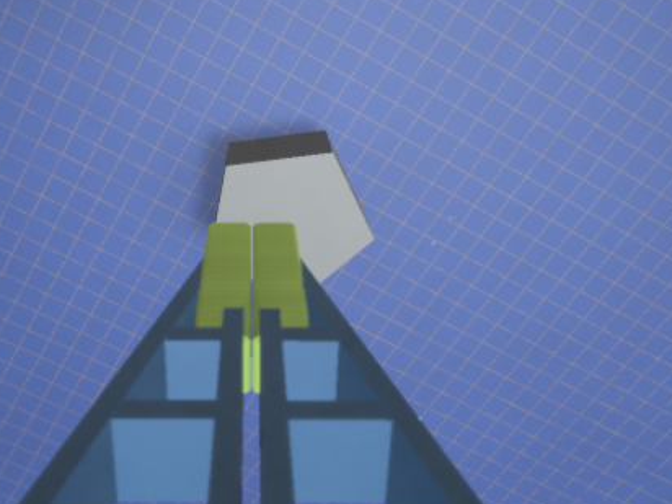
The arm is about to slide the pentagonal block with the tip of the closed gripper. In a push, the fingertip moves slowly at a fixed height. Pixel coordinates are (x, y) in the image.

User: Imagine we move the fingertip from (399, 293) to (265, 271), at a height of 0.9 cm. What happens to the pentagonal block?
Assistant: It slides, and turns clockwise by about 25° (seen from above).
